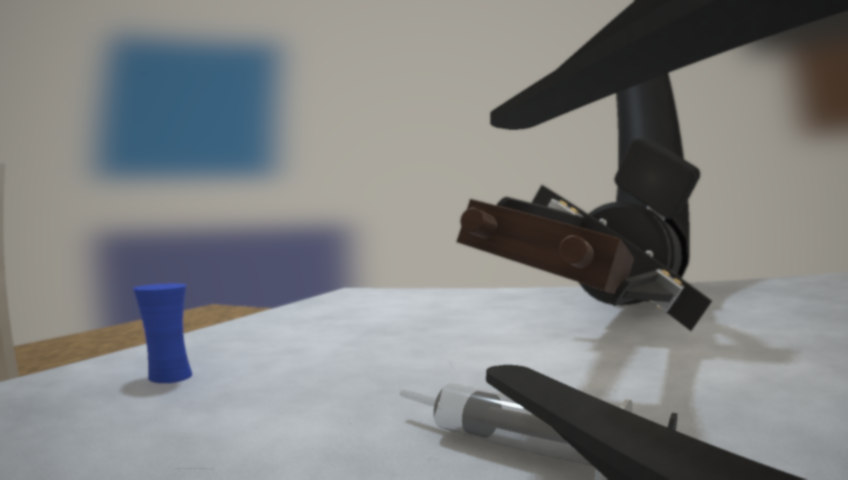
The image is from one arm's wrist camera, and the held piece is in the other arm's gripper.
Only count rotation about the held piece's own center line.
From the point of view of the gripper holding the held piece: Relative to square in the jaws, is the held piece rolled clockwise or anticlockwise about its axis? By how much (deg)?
clockwise, 18°

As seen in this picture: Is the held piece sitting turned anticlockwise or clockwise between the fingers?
anticlockwise
